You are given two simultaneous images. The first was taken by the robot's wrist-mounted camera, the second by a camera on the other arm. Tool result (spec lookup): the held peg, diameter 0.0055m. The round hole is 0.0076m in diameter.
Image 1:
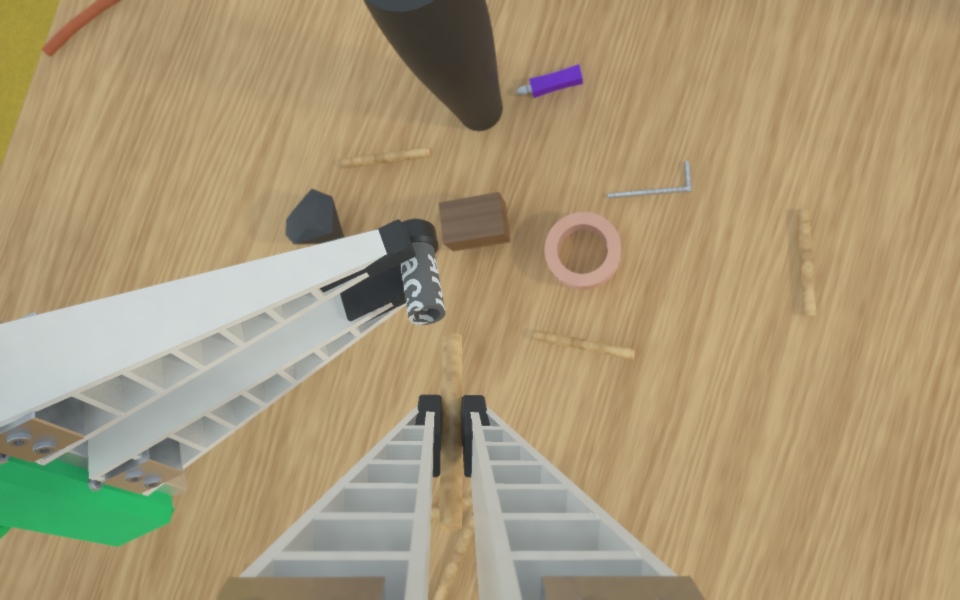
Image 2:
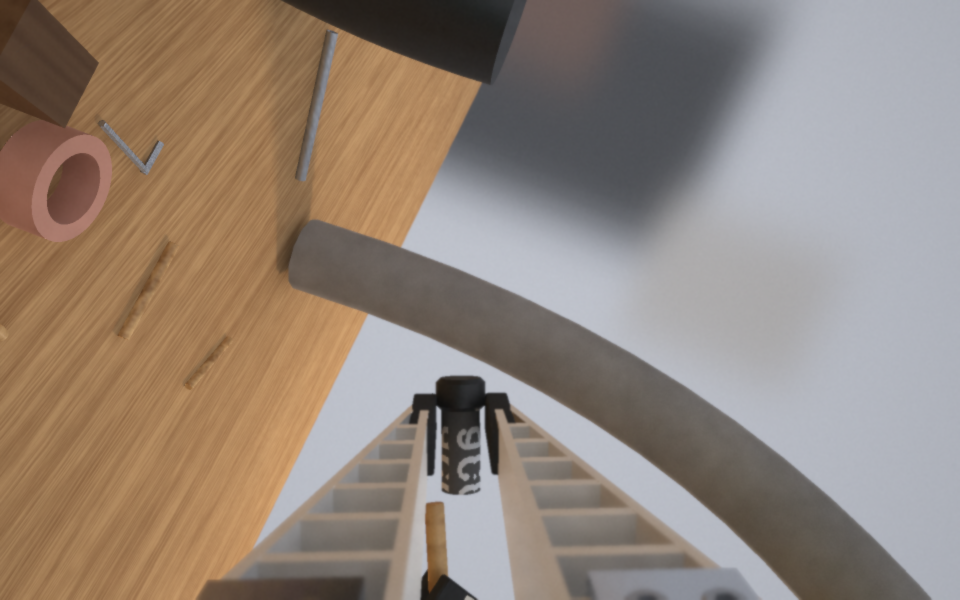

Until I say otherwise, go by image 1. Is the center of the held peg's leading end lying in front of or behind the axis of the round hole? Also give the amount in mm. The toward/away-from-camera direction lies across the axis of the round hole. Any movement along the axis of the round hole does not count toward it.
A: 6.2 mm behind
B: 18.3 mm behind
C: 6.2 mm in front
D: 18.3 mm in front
A
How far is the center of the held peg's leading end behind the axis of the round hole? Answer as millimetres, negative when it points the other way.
6.2
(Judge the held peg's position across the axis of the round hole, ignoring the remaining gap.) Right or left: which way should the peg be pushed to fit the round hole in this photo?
It should be pushed to the left.
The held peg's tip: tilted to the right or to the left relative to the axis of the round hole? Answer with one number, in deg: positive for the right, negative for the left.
10
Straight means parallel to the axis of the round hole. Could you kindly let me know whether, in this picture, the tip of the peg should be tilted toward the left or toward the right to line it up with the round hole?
The tip should be tilted toward the left.
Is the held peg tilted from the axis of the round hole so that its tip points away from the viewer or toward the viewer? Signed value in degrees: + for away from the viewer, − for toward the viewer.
1
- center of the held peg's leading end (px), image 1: [452, 337]
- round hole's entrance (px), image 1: [427, 315]
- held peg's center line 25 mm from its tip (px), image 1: [451, 420]
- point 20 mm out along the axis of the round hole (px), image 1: [437, 380]
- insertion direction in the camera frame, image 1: [-0.18, -0.84, 0.51]
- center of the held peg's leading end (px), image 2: [434, 503]
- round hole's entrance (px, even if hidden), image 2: [461, 489]
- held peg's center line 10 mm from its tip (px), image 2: [436, 540]
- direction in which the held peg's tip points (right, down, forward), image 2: [-0.07, -0.98, 0.16]
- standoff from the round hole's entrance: 4.9 mm
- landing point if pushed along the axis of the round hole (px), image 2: [434, 485]
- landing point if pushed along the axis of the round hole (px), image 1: [449, 322]
